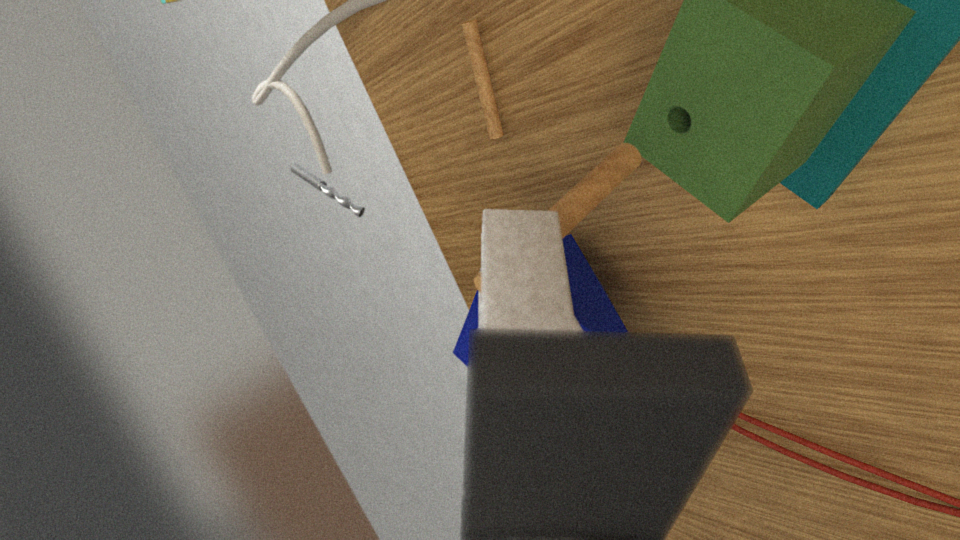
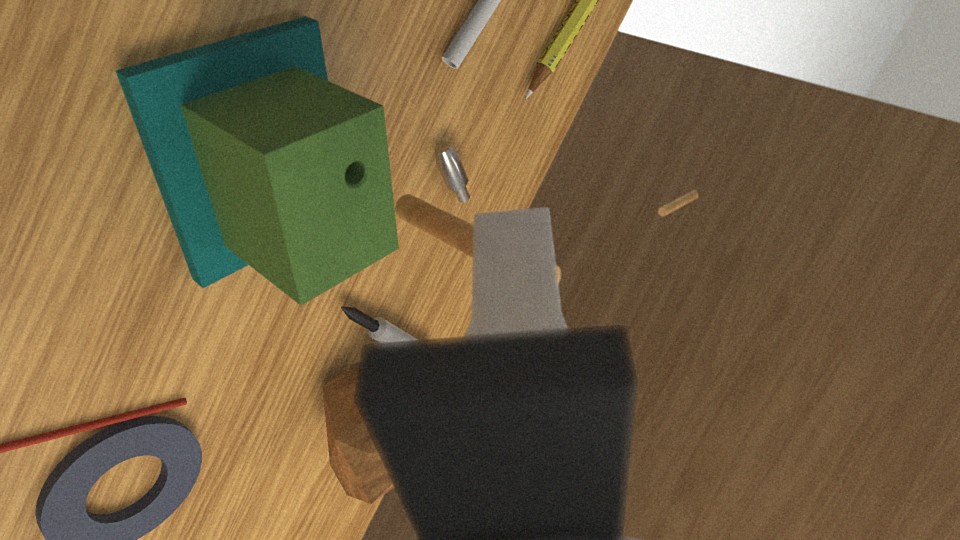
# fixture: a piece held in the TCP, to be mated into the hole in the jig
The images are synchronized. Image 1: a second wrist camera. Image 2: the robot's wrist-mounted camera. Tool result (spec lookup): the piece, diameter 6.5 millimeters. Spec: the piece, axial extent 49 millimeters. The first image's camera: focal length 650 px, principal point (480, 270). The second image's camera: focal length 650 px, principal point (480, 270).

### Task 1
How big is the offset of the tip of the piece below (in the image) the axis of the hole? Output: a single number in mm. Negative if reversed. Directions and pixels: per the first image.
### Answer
0.9
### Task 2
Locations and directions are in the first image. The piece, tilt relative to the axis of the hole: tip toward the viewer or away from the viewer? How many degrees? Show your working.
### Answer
If it were straight, the piece would be seen about 44° from end-on
It's seen about 49° from end-on
Its tail end leans 49 - 44 = 5° away from the viewer, so its tip points toward the viewer
=> 5 degrees toward
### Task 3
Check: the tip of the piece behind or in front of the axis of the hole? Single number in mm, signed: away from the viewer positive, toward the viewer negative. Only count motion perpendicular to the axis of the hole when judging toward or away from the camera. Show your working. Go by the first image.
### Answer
The first image: tip at (629, 155), hole at (677, 121)
The second image: tip at (406, 206), hole at (356, 173)
Let g be the gap along the axis, d the offset away from the first image's camera, and s the offset downward in the first image
s ≈ 0.9 mm
In the first image it looks 12.6 mm out along the axis: 0.64 g + 0.77 d = 12.6
In the second image it looks 14.2 mm out along the axis: 0.7 g - 0.22 d - 0.68 s = 14.2
Solving: g = 20.9 mm, d = -1.0 mm
=> -1.0
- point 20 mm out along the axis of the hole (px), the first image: (627, 151)
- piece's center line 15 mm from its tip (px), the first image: (590, 191)
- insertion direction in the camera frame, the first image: [0.73, -0.47, 0.50]
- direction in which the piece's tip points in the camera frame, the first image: [0.67, -0.61, 0.41]
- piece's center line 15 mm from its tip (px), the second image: (442, 225)
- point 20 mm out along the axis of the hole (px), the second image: (406, 201)
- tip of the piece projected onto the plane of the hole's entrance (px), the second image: (353, 177)
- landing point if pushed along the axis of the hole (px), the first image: (682, 122)
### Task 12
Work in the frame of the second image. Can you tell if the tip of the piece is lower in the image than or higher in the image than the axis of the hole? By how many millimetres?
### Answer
1.2 mm lower
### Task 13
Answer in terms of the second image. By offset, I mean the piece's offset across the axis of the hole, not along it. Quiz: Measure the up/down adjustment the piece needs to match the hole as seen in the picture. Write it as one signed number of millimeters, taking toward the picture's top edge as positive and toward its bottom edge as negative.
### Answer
+1.2 mm
